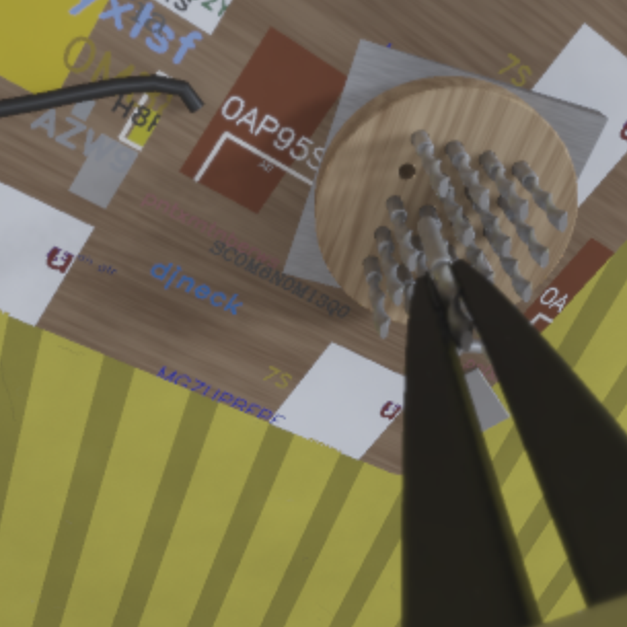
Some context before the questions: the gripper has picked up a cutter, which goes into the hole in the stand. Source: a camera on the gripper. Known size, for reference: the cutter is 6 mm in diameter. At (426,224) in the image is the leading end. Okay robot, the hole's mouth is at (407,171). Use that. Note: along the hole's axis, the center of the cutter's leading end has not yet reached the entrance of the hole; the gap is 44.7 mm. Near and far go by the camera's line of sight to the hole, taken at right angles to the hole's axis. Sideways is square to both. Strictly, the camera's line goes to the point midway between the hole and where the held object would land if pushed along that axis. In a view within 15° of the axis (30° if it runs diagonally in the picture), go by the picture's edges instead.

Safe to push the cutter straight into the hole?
Yes. It's lined up and straight, so slide it straight in.
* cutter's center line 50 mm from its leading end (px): (457,312)
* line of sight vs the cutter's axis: 27 deg
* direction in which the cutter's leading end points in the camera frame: [-0.02, -0.43, 0.90]
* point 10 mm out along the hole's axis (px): (410,182)
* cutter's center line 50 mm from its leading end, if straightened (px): (459,312)
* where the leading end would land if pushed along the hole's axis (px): (406,172)
